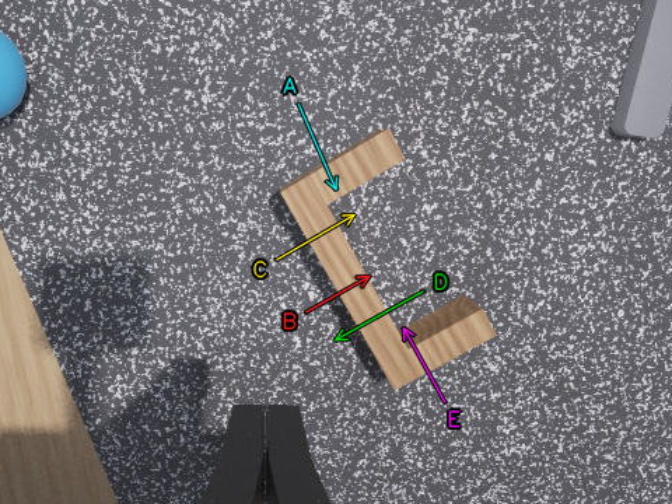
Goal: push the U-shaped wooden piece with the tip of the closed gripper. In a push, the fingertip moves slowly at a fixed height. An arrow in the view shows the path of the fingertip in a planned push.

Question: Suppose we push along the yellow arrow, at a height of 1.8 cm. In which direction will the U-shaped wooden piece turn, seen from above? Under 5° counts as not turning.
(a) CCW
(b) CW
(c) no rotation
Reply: b

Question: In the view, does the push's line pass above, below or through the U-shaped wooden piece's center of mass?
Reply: Above it

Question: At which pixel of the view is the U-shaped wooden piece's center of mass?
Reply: (371, 269)

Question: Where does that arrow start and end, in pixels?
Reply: From (276, 260) to (354, 214)
